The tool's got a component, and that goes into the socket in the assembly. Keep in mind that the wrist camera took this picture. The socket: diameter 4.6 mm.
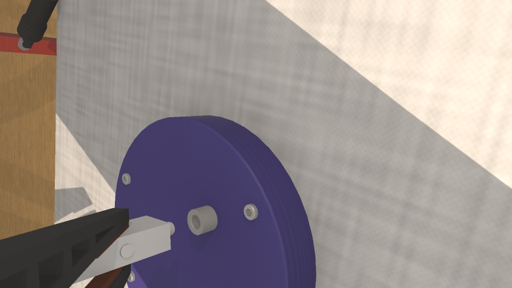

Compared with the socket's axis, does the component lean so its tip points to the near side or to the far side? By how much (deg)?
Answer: 0 deg

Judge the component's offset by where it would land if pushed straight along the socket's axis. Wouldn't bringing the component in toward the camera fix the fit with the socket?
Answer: Yes

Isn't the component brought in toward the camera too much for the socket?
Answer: No
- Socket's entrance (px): [195, 222]
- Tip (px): [171, 227]
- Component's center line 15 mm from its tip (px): [129, 240]
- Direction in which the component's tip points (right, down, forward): [0.66, -0.09, 0.75]
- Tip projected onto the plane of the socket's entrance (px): [189, 222]
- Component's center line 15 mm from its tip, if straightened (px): [129, 240]
